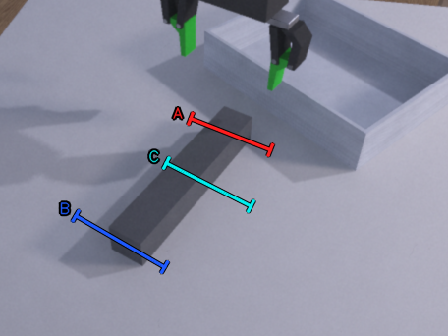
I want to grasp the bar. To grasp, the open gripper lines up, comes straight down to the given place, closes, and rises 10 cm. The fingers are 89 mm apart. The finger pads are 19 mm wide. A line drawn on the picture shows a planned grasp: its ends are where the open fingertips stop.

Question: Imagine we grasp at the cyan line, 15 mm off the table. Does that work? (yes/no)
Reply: yes
